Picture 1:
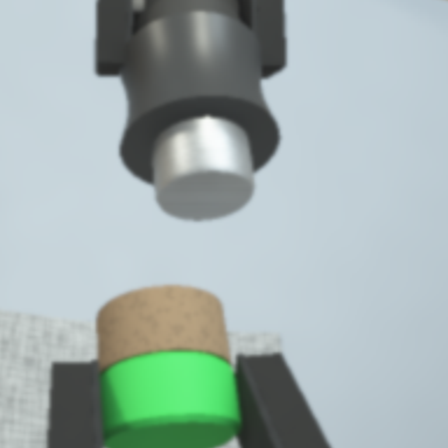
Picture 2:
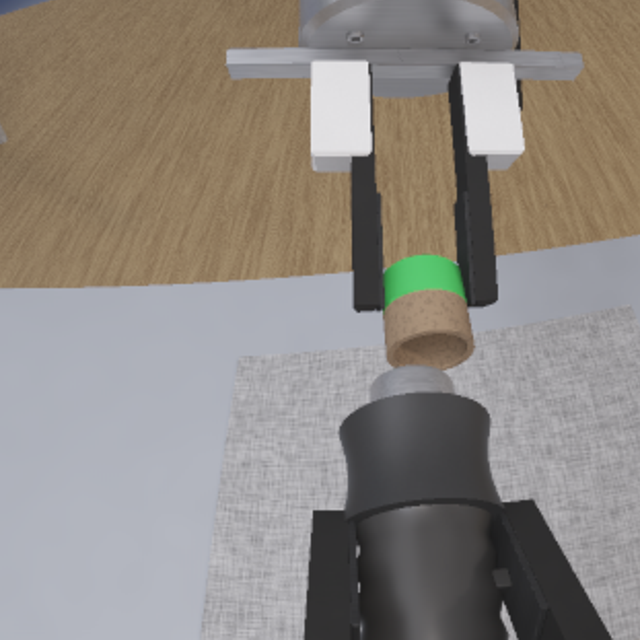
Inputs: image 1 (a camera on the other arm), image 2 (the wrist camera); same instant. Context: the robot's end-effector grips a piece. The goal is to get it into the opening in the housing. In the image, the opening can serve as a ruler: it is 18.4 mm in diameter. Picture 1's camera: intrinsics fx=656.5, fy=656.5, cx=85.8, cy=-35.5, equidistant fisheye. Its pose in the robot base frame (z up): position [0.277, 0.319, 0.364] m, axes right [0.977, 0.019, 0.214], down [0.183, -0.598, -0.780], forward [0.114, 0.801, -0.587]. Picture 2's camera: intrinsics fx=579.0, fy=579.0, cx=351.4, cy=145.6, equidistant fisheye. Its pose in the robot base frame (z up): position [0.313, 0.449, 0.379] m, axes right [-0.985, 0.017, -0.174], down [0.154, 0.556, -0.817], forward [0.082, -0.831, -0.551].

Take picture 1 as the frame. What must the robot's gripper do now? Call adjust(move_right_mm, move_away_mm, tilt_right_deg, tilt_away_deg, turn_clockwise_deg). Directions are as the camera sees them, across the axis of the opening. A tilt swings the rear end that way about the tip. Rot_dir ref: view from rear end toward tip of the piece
adjust(-10.6, 12.3, -3, 7, 0)
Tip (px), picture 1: [205, 197]
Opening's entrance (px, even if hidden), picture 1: [159, 316]
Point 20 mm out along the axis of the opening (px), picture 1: [151, 228]
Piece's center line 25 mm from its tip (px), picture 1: [194, 92]
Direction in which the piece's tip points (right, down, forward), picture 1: [-0.03, 0.61, -0.79]
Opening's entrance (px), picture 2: [430, 353]
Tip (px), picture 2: [411, 387]
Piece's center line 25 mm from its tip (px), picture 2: [420, 493]
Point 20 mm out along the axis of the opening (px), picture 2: [440, 425]
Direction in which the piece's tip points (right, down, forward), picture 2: [-0.01, -0.54, 0.84]
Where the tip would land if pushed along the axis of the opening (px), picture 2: [404, 324]
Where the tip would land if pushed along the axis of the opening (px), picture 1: [218, 273]
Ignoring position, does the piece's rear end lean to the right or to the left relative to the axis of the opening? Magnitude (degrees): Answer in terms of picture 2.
0 degrees
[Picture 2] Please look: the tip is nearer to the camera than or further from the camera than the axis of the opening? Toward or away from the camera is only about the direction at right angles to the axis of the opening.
Nearer
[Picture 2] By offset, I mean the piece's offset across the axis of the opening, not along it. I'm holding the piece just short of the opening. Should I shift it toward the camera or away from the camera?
I should shift it away from the camera.
